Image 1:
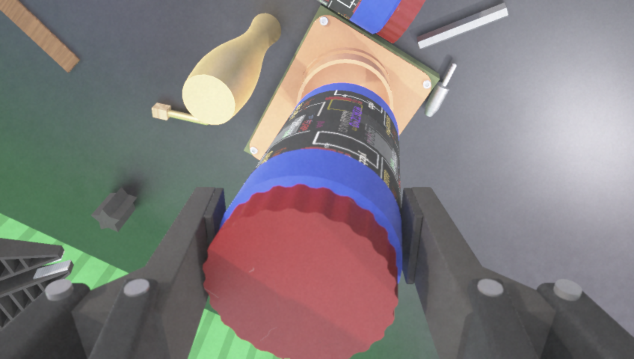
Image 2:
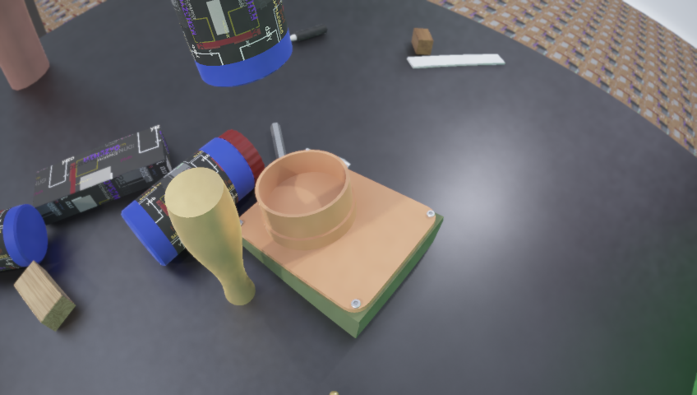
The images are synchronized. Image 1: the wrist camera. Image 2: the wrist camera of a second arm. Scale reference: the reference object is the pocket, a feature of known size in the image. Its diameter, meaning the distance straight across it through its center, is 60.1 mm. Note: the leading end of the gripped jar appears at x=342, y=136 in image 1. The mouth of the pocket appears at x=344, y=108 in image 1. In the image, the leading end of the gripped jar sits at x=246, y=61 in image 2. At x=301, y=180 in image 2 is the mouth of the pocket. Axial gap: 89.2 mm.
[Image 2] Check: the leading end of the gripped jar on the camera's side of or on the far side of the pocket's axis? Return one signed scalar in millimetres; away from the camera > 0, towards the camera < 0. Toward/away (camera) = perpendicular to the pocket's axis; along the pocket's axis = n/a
+6
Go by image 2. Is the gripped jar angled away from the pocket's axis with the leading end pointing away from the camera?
Yes
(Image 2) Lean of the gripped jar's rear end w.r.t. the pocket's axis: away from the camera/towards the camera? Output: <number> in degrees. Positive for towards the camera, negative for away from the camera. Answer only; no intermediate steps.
+5
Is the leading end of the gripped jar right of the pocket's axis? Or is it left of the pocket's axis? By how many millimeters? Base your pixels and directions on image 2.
Left, 13 mm
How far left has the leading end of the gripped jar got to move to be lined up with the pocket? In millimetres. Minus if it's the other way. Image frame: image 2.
-13
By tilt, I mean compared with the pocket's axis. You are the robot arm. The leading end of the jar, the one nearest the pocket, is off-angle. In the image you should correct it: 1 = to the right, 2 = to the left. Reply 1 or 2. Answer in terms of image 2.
2
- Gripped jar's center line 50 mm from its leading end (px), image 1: x=328, y=185
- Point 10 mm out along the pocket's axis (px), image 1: x=344, y=113
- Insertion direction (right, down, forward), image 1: [0.07, -0.46, 0.88]
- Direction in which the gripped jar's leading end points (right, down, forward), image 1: [0.16, -0.46, 0.87]
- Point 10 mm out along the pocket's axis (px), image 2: x=298, y=169
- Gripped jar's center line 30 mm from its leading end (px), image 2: x=231, y=12
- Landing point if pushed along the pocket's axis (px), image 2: x=281, y=180
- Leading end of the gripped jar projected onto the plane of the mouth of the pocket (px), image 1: x=344, y=87
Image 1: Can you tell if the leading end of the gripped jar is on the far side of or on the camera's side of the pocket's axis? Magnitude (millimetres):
Camera's side, 14 mm
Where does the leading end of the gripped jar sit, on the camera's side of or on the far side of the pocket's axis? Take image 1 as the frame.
Camera's side
